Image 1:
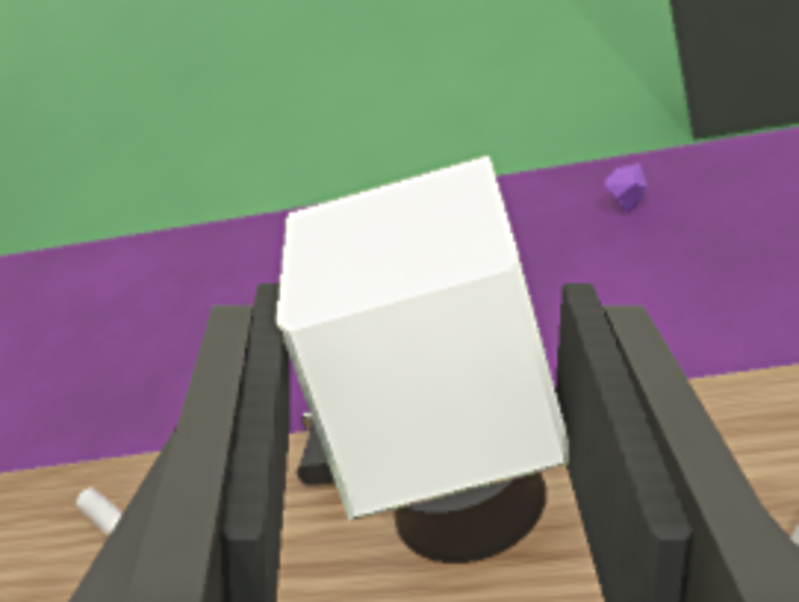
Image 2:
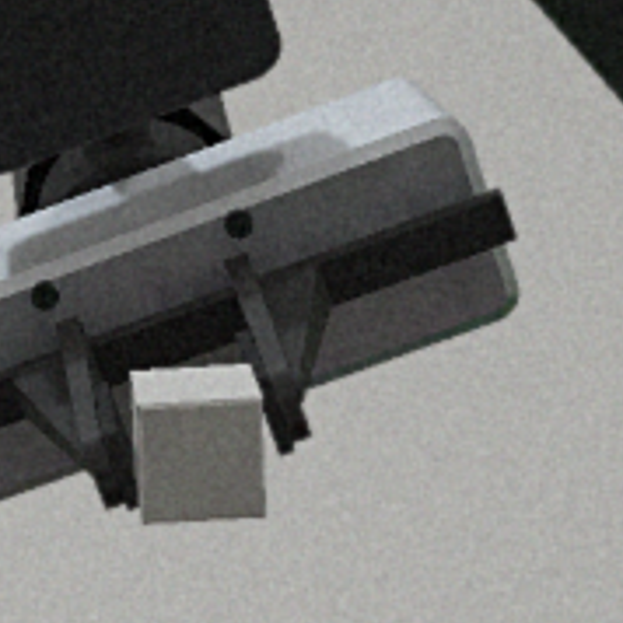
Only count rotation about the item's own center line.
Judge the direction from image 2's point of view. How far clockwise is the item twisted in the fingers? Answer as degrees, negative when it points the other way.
+17.0
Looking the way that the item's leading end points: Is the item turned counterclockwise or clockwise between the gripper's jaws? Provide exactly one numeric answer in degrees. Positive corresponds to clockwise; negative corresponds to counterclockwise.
-17.0
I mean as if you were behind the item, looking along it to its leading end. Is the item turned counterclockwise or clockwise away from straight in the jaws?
counterclockwise
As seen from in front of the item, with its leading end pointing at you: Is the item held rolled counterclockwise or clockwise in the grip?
clockwise
